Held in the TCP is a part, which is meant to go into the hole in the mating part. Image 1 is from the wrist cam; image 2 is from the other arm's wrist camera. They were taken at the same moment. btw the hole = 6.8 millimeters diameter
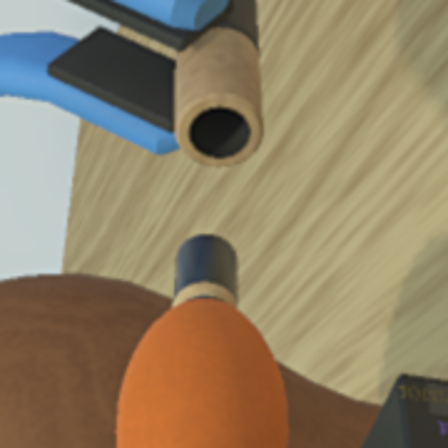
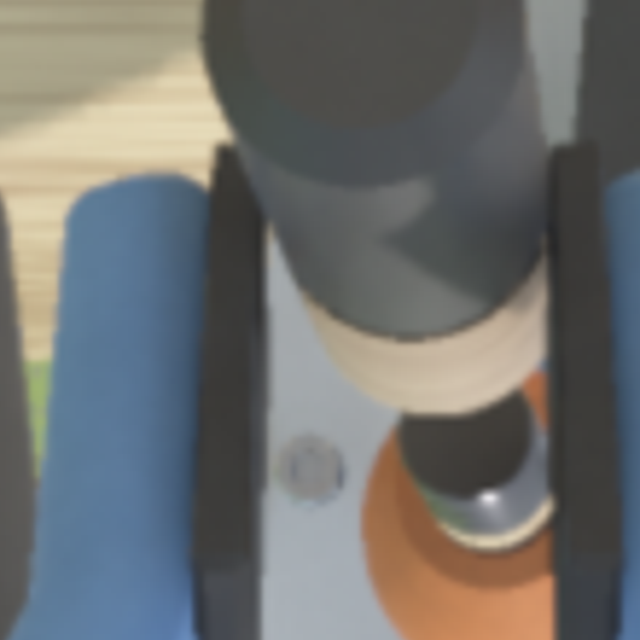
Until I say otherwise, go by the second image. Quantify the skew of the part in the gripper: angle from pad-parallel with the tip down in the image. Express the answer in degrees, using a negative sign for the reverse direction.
-1

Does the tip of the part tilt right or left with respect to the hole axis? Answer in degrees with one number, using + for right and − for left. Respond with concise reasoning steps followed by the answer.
Tip at [465, 431]
30 mm back along its center line: [528, 552]
If it were straight, that would be at [497, 538]
The difference has a component of 30.9 px right
At about 20.61 px/mm, that's 30.9 / 20.61 = 1.5 mm
Its rear end leans asin(1.5 / 30) = 3° that way, so its tip points left
Final answer: -3

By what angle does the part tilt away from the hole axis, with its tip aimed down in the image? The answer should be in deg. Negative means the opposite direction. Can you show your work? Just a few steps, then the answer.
Tip at [465, 431]
30 mm back along its center line: [528, 552]
If it were straight, that would be at [497, 538]
The difference has a component of 15.0 px down in the image
At about 21.0 px/mm, that's 15.0 / 21.0 = 0.7 mm
Its rear end leans asin(0.7 / 30) = 1° that way, so its tip points up in the image
Final answer: -1

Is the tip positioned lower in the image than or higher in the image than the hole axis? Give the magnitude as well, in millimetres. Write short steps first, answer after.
Tip at [465, 431], hole at [437, 287]
Gap along the axis ≈ 22.2 mm
Pushed straight in, it lands at [435, 327]
Its miss has a component of 40.1 px down in the image
Scale that way ≈ 26.94 px/mm
Offset = 40.1 / 26.94 = 1.5 mm
Final answer: Lower, 1.5 mm
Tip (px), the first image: [206, 257]
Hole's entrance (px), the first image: [219, 132]
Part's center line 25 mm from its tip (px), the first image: [202, 422]
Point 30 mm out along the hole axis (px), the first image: [222, 309]
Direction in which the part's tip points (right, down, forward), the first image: [0.02, -0.57, 0.82]
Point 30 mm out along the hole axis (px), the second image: [476, 427]
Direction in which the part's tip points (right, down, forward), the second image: [-0.11, -0.39, -0.91]
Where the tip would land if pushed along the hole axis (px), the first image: [205, 132]
